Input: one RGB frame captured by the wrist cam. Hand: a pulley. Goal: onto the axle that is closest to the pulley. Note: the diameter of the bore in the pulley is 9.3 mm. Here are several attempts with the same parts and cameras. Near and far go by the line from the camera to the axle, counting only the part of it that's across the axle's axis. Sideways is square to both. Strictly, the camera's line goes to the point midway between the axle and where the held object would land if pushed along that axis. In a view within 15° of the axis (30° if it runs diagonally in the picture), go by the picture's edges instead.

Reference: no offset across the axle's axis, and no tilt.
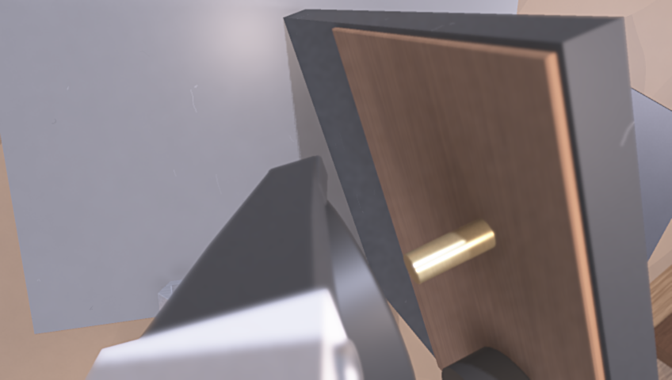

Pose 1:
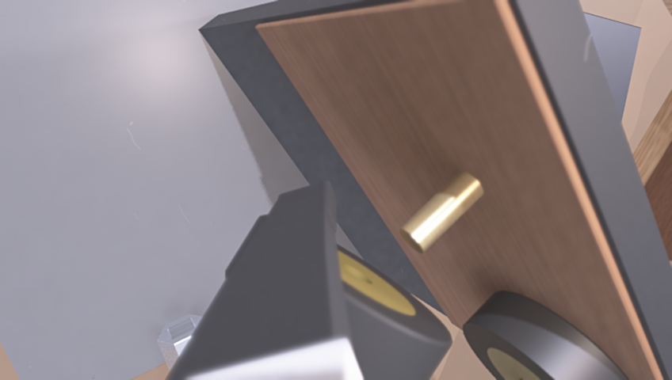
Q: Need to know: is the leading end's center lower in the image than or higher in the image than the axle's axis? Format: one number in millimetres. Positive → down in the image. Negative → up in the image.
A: -3.5

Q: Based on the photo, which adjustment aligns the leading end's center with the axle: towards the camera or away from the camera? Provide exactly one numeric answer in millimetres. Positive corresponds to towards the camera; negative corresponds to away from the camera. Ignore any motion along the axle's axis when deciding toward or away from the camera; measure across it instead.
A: 0.8

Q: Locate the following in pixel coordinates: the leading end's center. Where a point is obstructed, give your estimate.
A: (356, 273)

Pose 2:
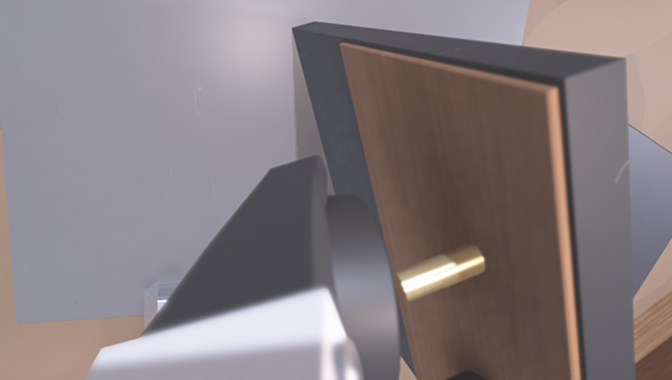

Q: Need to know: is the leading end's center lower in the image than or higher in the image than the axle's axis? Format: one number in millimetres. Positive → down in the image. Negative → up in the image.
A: 0.2

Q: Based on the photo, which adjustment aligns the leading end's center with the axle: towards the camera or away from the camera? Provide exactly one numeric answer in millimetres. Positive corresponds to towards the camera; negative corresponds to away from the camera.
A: -0.3

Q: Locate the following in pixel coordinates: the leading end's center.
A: (361, 304)

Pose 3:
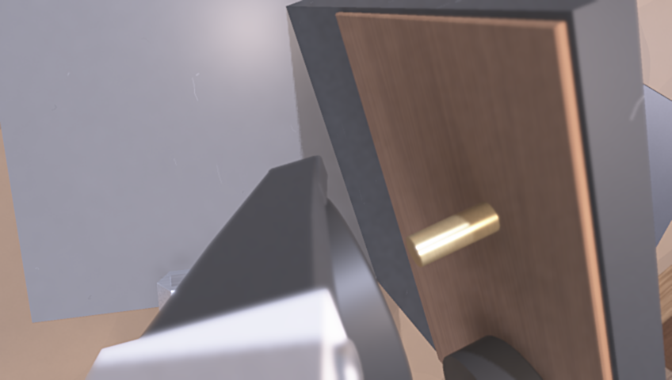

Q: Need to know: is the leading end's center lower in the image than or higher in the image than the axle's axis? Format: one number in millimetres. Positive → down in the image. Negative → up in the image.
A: 4.0

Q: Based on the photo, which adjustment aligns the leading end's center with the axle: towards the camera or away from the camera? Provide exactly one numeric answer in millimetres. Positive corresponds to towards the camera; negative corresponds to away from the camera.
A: 3.4

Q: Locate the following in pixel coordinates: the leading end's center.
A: (361, 294)

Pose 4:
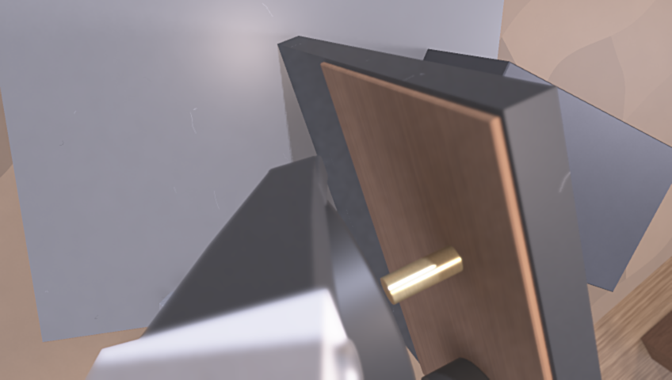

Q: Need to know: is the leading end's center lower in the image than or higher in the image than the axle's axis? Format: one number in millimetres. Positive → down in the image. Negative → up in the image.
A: -2.4

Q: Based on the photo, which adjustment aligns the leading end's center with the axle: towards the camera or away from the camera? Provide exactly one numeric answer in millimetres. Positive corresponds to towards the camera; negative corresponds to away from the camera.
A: -18.6

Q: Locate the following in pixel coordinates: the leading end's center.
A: (362, 293)

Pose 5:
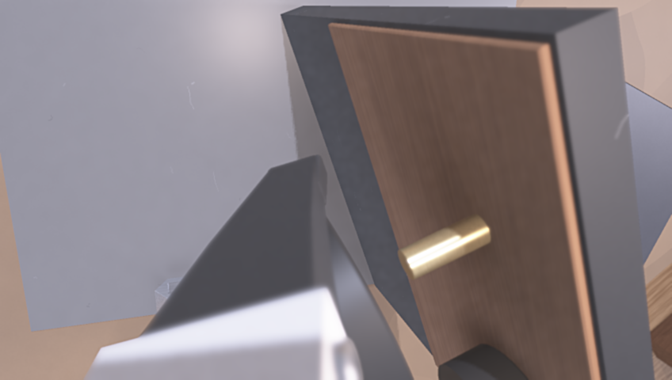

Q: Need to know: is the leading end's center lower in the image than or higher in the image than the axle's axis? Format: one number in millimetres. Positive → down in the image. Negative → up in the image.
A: 1.1

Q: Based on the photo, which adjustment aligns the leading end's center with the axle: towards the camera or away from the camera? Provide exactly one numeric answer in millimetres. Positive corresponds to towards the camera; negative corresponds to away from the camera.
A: 0.7

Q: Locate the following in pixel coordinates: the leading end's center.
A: (360, 292)

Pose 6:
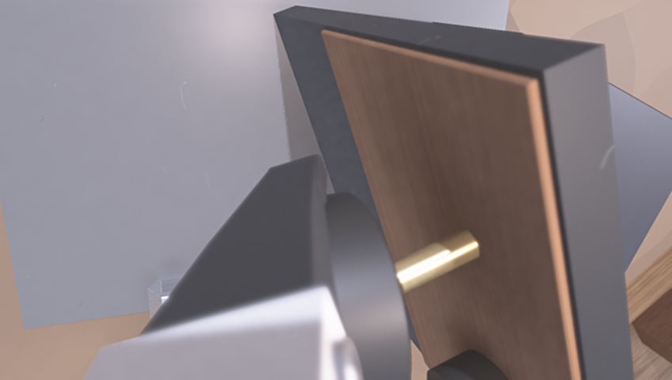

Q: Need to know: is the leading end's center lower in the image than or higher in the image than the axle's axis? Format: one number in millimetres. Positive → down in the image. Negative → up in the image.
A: 1.3

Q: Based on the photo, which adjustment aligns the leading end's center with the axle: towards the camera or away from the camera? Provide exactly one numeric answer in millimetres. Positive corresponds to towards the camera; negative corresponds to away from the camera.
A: -1.5

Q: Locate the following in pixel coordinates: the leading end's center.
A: (364, 300)

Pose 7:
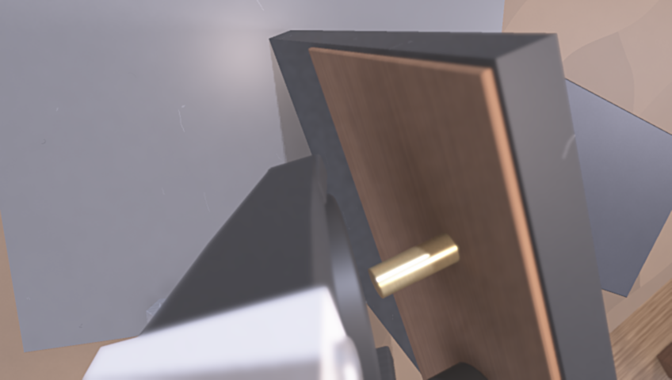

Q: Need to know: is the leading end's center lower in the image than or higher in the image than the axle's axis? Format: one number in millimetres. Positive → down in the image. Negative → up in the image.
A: 1.9

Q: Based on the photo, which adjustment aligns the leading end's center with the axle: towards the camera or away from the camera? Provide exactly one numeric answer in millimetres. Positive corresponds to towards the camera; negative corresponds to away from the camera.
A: -2.5

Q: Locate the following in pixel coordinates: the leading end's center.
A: (355, 301)
